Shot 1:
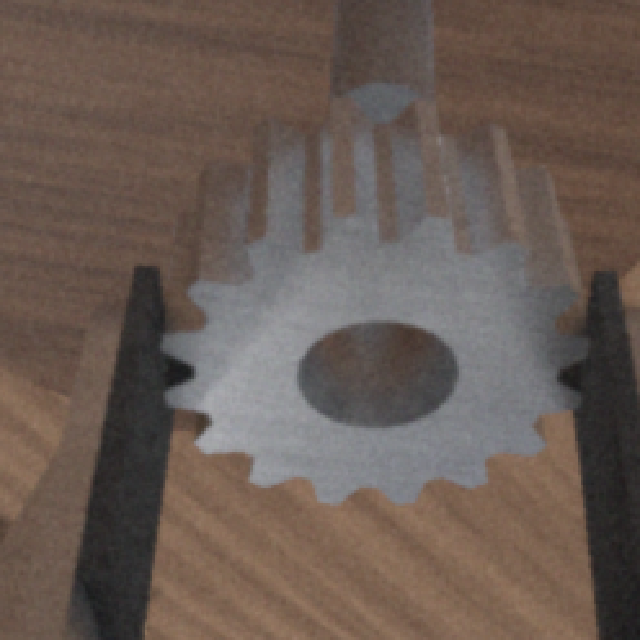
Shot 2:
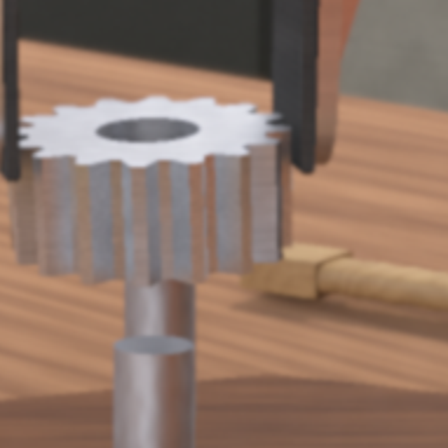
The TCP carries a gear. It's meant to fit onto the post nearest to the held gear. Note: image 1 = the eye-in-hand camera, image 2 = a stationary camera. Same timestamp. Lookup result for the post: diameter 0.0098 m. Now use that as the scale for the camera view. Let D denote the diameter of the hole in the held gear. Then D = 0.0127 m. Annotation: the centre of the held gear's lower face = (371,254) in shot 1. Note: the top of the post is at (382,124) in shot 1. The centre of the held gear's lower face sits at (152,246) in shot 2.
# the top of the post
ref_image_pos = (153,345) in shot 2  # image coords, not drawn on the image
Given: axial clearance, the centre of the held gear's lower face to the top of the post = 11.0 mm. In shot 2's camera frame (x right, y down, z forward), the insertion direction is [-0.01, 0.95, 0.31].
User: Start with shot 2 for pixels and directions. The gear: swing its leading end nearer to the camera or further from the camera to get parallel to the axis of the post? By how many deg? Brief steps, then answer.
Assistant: If it were straight, the gear would be seen about 78° from end-on
It's seen about 74° from end-on
Its tail end leans 78 - 74 = 4° nearer to the camera, so its leading end points further from the camera
Answer: 4° nearer

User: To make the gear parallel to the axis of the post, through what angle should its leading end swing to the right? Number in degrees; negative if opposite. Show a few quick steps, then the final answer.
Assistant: Leading end at (152,246)
10 mm back along its center line: (149,165)
If it were straight, that would be at (152,164)
The difference has a component of 2.8 px to the left
At about 8.32 px/mm, that's 2.8 / 8.32 = 0.3 mm
Its tail end leans asin(0.3 / 10) = 2° that way, so its leading end points to the right
Answer: -2

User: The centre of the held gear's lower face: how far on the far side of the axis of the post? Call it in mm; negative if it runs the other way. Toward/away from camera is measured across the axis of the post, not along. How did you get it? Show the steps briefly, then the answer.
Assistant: Shot 2: leading end at (152,246), post at (153,345)
Shot 1: leading end at (371,254), post at (382,124)
Let g be the gap along the axis, d the offset away from shot 2's camera, and s the offset to the right in shot 2
s ≈ -0.2 mm
In shot 2 it looks 12.0 mm out along the axis: 0.97 g + 0.24 d = 12.0
In shot 1 it looks 11.3 mm out along the axis: 0.65 g + 0.75 d - 0.14 s = 11.3
Solving: g = 11.0 mm, d = 5.5 mm
Answer: 5.5

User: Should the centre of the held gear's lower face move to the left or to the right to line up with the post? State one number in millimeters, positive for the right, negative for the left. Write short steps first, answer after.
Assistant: Leading end at (152,246), post at (153,345)
Gap along the axis ≈ 11.0 mm
Pushed straight on, it lands at (152,334)
Its miss has a component of 1.4 px to the left
Scale that way ≈ 8.22 px/mm
Offset = 1.4 / 8.22 = 0.2 mm
Answer: 0.2
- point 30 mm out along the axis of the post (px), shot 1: (380,388)
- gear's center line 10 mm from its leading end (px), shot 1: (375,337)
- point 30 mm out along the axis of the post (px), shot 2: (153,96)
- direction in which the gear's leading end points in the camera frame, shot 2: [0.02, 0.92, 0.38]
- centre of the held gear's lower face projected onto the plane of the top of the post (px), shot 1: (372,169)

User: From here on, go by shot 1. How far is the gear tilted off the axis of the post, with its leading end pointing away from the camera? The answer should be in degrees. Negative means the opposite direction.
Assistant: 4

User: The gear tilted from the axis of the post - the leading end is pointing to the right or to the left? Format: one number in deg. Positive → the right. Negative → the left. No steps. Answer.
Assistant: -3

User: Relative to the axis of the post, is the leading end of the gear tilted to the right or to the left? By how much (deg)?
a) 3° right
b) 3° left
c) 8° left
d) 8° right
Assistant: b
